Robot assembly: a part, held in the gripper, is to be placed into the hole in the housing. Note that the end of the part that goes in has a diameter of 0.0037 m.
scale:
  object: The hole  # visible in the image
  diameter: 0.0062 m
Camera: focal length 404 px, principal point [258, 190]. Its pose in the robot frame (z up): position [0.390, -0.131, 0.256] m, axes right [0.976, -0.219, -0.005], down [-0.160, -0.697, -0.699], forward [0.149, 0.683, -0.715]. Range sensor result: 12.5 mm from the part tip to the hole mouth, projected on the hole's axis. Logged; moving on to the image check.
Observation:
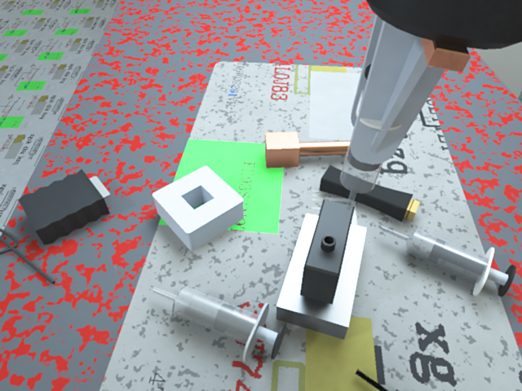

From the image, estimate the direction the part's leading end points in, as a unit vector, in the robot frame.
[-0.06, 0.01, -1.00]

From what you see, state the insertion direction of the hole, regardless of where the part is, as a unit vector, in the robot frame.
[0.00, 0.00, -1.00]

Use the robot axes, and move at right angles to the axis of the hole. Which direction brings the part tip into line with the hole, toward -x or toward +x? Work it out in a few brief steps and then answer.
Move to the right ≈ -7.4 mm, along [0.87, -0.49, 0.00]
Move away from the viewer ≈ -17.6 mm, along [0.49, 0.87, 0.00]
x: -7.4 × 0.87 + -17.6 × 0.49 = -15.1 mm
Answer: -x

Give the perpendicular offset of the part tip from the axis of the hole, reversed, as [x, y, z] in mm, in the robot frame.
[-15.1, -11.7, 0.0]

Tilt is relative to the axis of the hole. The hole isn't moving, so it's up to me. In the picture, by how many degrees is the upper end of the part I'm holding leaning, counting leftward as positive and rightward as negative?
-3°

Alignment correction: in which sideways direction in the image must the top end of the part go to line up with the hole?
Left

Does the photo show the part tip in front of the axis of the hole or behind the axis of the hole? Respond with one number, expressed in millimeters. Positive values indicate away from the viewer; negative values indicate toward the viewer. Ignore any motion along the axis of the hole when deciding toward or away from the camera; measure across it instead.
17.6

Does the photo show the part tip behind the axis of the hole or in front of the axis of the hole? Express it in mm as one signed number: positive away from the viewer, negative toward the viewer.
17.6

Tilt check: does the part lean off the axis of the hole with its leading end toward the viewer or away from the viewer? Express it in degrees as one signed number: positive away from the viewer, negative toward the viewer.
-1

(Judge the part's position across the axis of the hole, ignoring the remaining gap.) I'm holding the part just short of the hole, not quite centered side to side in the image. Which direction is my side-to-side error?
Rightward.

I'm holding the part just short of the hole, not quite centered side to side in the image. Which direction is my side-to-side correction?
Leftward.

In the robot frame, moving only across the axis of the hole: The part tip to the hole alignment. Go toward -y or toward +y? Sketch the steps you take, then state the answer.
Move to the right ≈ -7.4 mm, along [0.87, -0.49, 0.00]
Move away from the viewer ≈ -17.6 mm, along [0.49, 0.87, 0.00]
y: -7.4 × -0.49 + -17.6 × 0.87 = -11.7 mm
Answer: -y
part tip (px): [348, 208]
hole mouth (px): [329, 240]
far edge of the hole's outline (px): [329, 236]
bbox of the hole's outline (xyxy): [323, 236, 334, 244]
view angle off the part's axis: 44°
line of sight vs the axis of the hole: 38°
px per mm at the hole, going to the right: 1.7
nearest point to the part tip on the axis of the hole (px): [331, 227]
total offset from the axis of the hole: 19.1 mm
